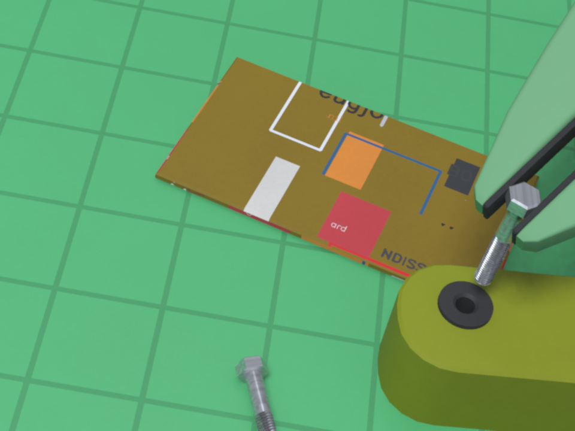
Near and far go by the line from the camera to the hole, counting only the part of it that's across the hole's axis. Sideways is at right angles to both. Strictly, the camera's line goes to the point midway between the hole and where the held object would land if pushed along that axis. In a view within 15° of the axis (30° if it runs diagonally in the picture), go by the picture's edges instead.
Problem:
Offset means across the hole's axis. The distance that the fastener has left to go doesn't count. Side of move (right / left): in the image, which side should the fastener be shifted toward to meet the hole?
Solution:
Left
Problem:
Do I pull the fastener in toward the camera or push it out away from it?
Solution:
Pull it in toward the camera, 3.0 mm.
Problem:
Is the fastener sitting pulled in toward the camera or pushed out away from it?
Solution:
Pushed out away from the camera, 3.0 mm.
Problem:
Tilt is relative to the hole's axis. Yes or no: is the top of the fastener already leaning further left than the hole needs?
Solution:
no
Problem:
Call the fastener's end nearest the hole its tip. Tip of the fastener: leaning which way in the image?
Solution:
Left
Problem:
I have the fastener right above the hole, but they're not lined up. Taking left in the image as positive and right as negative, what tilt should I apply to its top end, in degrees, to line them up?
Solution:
3°
